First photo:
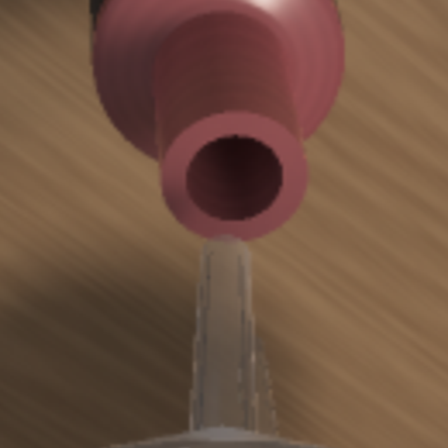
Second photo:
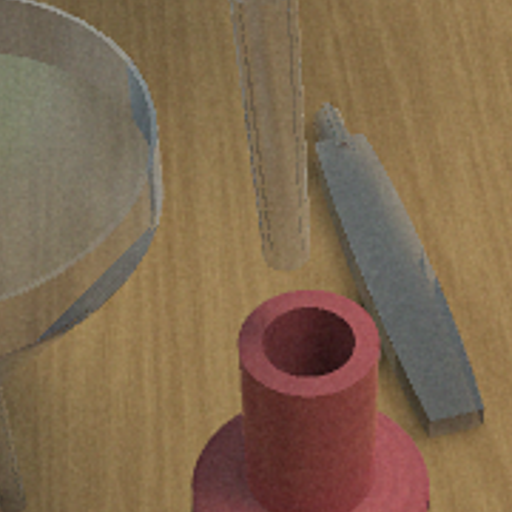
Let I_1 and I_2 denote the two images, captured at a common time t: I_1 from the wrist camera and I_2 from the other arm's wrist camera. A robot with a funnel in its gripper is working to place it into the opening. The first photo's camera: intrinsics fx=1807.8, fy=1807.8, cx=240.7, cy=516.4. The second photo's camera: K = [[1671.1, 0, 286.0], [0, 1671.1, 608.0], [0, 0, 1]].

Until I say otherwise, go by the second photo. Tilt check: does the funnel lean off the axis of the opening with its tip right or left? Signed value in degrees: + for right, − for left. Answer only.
2.9

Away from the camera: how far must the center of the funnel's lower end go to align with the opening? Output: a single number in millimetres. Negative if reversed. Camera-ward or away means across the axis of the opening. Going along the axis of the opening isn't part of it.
-0.4

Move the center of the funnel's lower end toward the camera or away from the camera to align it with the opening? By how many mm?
0.4 mm toward

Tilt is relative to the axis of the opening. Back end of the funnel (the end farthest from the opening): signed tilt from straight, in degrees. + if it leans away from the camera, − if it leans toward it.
2.7°

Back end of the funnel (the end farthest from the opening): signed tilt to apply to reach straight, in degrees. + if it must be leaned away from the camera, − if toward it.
-2.7°

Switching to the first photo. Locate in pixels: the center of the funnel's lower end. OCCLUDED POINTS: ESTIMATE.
(225, 255)

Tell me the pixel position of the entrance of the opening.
(234, 178)

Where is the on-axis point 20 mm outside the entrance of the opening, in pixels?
(248, 283)

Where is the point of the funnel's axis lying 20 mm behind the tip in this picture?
(224, 373)

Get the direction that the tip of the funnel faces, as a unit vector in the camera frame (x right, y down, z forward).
[0.00, -0.65, 0.76]

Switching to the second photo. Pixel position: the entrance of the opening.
(308, 341)

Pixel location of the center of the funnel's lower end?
(287, 254)

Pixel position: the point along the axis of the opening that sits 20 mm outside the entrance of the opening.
(307, 207)

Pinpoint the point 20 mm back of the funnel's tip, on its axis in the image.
(272, 96)

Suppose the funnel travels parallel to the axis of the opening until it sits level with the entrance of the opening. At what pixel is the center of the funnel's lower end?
(289, 339)

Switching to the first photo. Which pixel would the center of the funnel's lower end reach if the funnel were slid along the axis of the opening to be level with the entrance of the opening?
(217, 189)

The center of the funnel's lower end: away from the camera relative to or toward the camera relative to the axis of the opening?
away
